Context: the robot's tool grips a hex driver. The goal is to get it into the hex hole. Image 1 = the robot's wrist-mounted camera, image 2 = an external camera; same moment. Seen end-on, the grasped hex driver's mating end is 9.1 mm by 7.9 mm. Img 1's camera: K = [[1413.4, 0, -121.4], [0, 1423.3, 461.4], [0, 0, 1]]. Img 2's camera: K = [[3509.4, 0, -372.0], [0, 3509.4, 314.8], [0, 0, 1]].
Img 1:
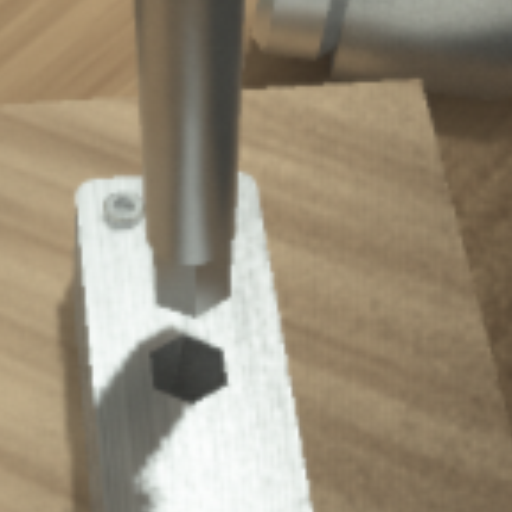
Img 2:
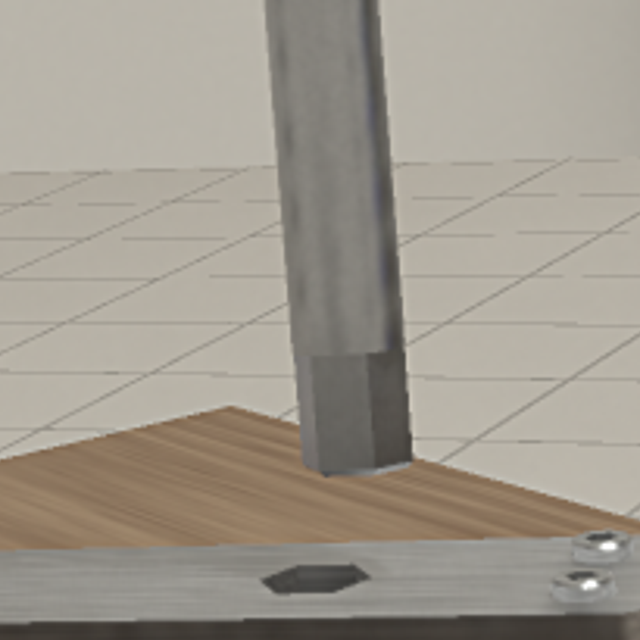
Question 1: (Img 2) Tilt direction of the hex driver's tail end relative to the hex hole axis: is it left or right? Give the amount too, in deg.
right, 1°
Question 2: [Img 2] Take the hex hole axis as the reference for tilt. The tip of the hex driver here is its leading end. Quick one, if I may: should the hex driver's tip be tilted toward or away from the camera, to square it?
Away
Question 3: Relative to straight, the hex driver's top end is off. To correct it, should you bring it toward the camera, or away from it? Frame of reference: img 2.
toward
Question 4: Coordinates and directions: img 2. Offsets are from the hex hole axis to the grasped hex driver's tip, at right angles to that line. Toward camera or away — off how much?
0.8 mm toward the camera.
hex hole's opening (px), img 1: [188, 368]
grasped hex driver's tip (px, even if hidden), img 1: [190, 287]
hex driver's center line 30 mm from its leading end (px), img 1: [189, 88]
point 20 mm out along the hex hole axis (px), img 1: [209, 257]
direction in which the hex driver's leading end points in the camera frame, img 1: [0.19, 0.49, 0.85]
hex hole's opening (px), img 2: [315, 579]
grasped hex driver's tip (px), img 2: [358, 469]
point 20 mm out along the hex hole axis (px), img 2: [290, 344]
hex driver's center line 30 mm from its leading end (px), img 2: [329, 104]
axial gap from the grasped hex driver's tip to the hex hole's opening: 9.2 mm
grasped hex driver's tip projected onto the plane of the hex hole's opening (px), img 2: [369, 577]
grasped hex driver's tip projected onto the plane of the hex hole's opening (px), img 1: [182, 336]
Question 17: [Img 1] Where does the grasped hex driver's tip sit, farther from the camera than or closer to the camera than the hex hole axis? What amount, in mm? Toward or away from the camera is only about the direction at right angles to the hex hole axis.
farther, 4.2 mm
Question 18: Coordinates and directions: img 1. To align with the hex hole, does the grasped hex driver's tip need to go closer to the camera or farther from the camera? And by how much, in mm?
closer, 4.2 mm
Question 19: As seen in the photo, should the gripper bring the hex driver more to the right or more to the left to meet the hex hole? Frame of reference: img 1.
It should bring it more to the right.
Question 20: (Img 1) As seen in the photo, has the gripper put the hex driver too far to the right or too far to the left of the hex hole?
It has put it too far to the left.
